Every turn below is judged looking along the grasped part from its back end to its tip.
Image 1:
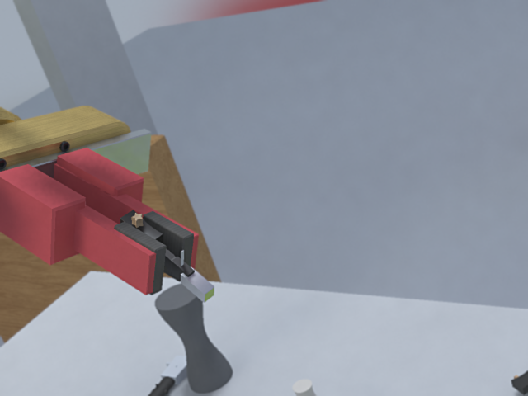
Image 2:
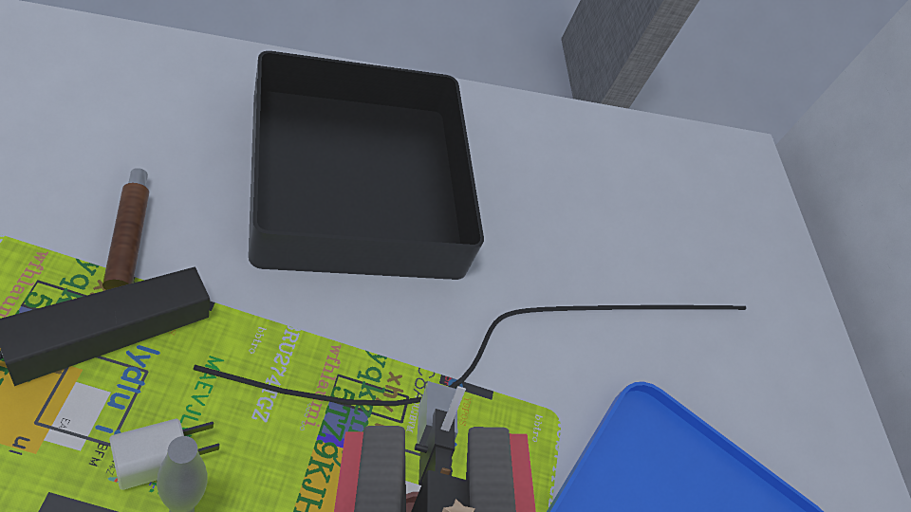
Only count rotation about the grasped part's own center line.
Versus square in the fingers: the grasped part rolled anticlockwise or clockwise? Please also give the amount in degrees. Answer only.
17° clockwise
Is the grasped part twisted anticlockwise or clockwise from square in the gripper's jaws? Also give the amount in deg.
17° clockwise
